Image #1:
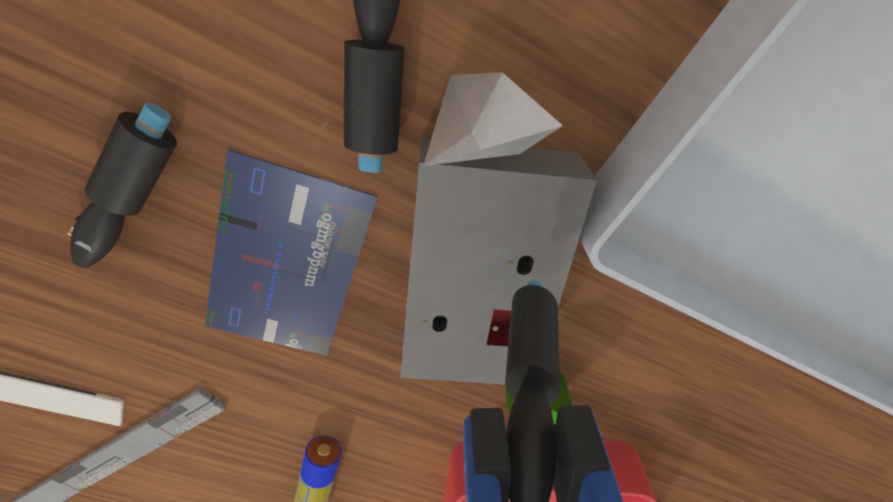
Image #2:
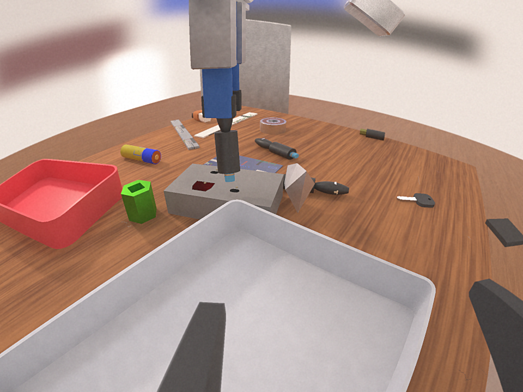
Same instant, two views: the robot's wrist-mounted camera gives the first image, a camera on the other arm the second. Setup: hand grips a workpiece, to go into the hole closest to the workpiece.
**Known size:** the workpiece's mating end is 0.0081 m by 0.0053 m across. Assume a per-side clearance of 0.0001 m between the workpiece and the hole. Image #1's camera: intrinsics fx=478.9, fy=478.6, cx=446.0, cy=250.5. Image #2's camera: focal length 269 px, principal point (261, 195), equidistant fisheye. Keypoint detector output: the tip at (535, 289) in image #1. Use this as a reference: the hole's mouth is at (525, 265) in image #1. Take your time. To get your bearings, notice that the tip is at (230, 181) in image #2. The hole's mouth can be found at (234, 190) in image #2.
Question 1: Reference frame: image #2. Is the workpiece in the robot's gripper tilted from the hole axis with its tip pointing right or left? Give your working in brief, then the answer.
Tip at (230, 181)
30 mm back along its center line: (226, 144)
If it were straight, that would be at (228, 146)
The difference has a component of 1.4 px left
At about 1.31 px/mm, that's 1.4 / 1.31 = 1.1 mm
Its rear end leans asin(1.1 / 30) = 2° that way, so its tip points right
Answer: Right

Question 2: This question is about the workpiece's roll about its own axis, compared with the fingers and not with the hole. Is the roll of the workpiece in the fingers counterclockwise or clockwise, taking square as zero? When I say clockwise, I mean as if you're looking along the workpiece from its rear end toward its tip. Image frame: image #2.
Counterclockwise

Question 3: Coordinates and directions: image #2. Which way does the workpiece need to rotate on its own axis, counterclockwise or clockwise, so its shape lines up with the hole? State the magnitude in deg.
Clockwise, 24 degrees

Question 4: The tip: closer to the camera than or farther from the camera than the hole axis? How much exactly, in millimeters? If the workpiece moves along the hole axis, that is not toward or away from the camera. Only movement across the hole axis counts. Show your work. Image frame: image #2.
Image #2: tip at (230, 181), hole at (234, 190)
Image #1: tip at (535, 289), hole at (525, 265)
Let g be the gap along the axis, d the offset away from image #2's camera, and s the offset to the right in image #2
s ≈ -3.3 mm
In image #2 it looks 7.9 mm out along the axis: 0.86 g + 0.51 d = 7.9
In image #1 it looks 1.2 mm across the axis (right is positive): -1.0 d + 0.05 s = 1.2
Solving: g = 10.0 mm, d = -1.4 mm
Answer: Closer, 1.4 mm

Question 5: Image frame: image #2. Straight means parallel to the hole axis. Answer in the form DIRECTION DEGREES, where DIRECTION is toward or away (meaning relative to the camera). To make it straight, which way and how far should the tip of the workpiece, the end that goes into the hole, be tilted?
away 11

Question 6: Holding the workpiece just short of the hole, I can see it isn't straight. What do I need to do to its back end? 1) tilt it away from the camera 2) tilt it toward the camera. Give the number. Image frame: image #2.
2

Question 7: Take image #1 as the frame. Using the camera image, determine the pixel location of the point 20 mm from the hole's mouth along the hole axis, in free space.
(535, 301)

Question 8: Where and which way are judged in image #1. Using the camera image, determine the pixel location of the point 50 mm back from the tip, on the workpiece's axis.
(531, 419)

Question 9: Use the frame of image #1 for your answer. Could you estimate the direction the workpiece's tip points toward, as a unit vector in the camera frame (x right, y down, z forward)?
[0.17, -0.60, 0.78]

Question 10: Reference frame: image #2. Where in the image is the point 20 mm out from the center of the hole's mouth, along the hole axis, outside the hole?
(233, 168)

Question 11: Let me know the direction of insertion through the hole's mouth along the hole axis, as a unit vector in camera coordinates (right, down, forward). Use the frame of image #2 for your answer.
[-0.01, 0.85, 0.53]

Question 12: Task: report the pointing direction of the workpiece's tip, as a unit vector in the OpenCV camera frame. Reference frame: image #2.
[0.05, 0.93, 0.36]

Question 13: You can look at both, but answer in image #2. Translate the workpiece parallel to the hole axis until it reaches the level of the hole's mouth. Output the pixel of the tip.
(230, 191)

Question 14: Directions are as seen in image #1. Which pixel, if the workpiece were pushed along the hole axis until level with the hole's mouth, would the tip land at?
(530, 272)

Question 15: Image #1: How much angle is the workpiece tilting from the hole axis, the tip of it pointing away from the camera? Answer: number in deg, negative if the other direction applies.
-1

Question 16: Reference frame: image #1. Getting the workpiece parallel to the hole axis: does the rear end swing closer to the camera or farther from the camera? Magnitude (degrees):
Closer, 1 degree
